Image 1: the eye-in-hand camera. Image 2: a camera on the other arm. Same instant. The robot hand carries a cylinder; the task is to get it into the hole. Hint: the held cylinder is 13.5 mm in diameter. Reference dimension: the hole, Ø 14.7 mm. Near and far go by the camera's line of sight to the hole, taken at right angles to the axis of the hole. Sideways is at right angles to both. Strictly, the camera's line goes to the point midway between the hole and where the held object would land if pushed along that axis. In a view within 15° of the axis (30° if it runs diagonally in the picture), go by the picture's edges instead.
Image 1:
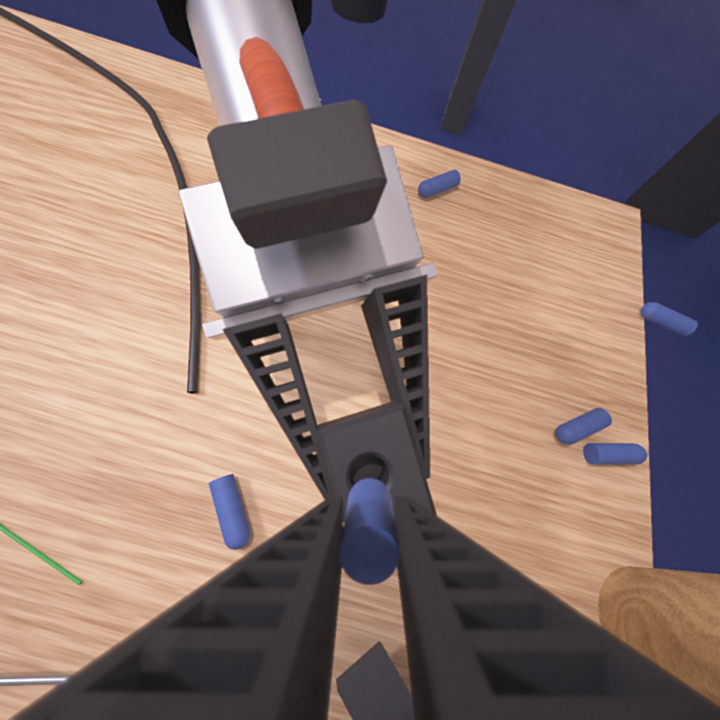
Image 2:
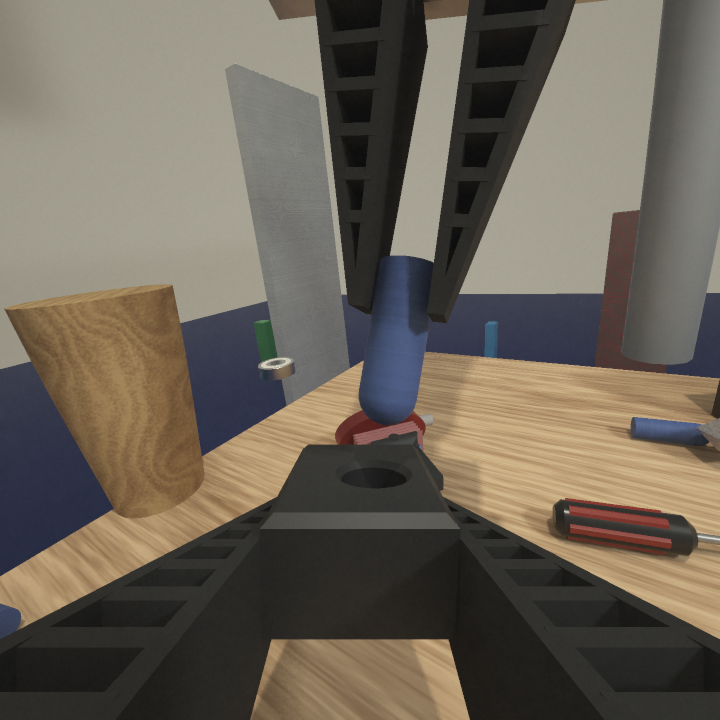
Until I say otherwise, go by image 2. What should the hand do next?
Swing the cylinder's rear end 9 deg left, pivoting on its leading end. Move the cylinder 2.1 mm left and 2.2 mm toward the camera. Then guide it straight in.
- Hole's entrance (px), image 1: [369, 476]
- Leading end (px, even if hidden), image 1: [370, 493]
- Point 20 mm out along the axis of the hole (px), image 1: [379, 493]
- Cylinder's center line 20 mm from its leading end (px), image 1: [369, 520]
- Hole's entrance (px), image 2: [373, 472]
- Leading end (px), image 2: [382, 423]
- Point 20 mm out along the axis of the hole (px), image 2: [373, 385]
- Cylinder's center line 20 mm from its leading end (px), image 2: [396, 338]
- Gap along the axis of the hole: 10.7 mm
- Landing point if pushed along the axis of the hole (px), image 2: [382, 469]
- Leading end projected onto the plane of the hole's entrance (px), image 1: [365, 483]

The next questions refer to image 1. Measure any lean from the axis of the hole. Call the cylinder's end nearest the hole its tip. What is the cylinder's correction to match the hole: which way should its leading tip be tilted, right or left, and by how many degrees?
Left, 9 degrees

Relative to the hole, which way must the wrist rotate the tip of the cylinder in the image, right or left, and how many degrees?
Left, 9 degrees
